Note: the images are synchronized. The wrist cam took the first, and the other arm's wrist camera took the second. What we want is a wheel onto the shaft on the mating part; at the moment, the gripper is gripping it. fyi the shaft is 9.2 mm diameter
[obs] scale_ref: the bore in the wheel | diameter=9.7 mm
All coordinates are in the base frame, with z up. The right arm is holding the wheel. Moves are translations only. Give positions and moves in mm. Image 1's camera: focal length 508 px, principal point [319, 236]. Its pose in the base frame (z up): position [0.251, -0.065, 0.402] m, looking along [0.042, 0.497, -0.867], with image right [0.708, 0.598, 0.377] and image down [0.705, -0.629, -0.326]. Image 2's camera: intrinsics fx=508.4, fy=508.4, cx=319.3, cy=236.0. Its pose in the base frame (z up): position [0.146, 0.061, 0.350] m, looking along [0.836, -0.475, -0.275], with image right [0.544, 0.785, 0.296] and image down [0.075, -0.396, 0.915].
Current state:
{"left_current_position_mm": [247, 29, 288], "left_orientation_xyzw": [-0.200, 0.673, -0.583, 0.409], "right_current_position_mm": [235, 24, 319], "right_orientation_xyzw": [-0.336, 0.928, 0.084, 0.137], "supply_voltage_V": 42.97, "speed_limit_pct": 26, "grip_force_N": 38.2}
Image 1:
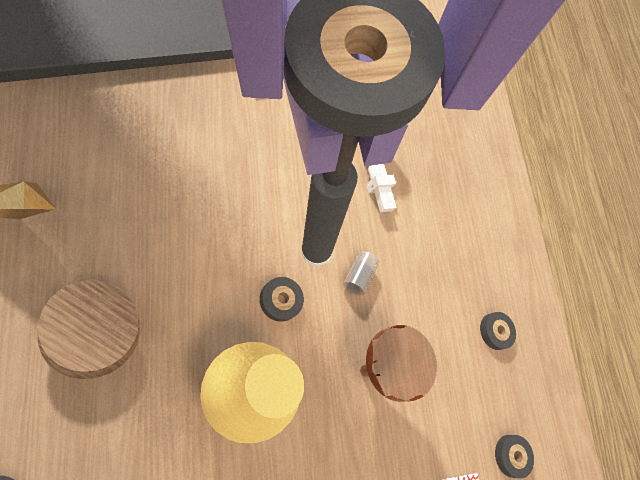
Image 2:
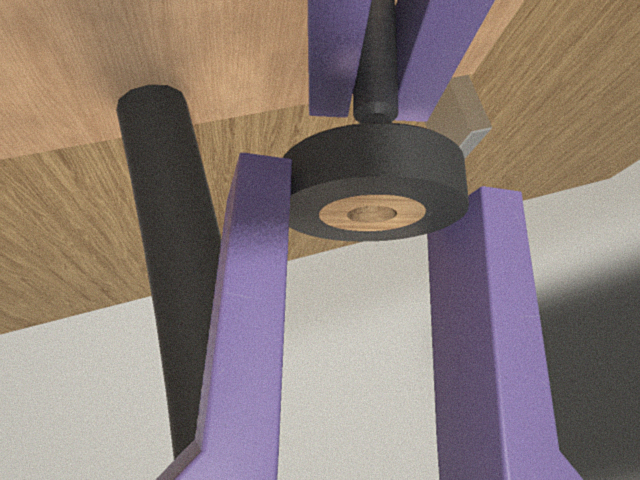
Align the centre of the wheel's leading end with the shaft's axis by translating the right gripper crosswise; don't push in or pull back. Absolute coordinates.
[235, 26, 319]
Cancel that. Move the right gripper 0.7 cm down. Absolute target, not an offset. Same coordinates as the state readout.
[235, 24, 312]
